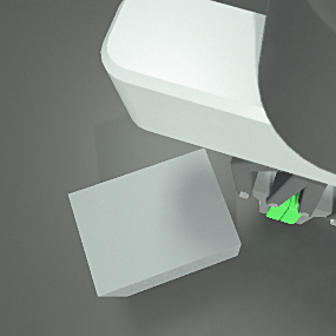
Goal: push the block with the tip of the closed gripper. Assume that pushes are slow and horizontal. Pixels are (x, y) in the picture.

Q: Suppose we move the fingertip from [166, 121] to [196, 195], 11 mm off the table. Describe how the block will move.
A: It slides, and turns clockwise by about 35° (seen from above).

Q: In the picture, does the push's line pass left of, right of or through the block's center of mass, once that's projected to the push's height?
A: Right of it
